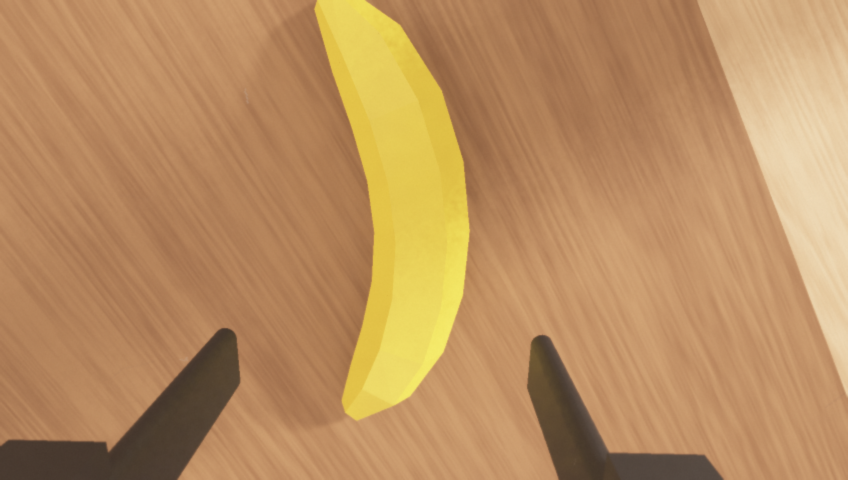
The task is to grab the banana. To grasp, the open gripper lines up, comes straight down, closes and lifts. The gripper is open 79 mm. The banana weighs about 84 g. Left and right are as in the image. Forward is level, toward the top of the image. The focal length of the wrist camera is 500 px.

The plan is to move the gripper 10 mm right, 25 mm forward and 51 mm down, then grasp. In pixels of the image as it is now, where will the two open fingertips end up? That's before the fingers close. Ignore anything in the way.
(312, 224) and (532, 229)

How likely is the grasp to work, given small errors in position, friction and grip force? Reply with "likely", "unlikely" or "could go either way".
likely
